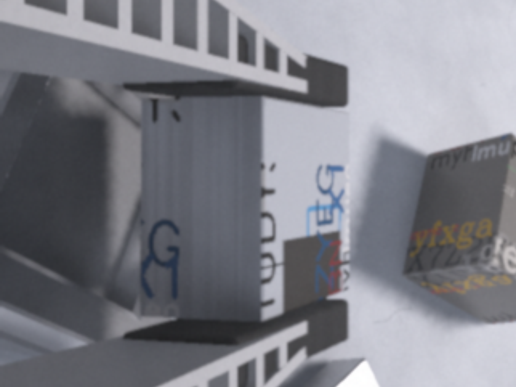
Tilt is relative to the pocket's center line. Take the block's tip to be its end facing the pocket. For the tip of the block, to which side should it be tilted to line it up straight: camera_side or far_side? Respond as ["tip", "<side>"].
["tip", "far_side"]
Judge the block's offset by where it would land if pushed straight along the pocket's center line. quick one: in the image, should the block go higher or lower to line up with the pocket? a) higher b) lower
a
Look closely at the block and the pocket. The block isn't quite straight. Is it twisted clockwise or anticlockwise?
anticlockwise
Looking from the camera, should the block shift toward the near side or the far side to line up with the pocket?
Near side
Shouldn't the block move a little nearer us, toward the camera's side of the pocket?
Yes
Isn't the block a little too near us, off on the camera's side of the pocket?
No
